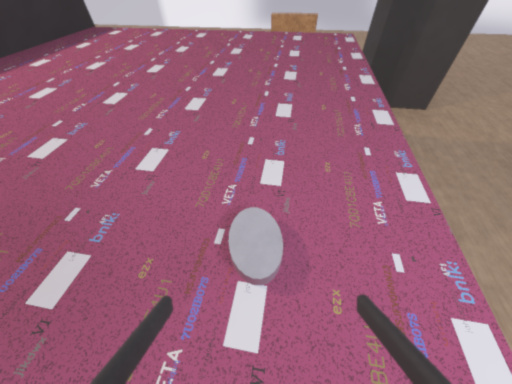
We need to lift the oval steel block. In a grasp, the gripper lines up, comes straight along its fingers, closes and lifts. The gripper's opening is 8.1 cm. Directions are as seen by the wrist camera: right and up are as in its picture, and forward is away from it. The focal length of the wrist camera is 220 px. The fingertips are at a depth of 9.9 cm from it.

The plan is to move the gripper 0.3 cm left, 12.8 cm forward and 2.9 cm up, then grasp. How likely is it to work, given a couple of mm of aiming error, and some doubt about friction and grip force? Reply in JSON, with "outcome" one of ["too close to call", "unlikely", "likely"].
{"outcome": "unlikely"}
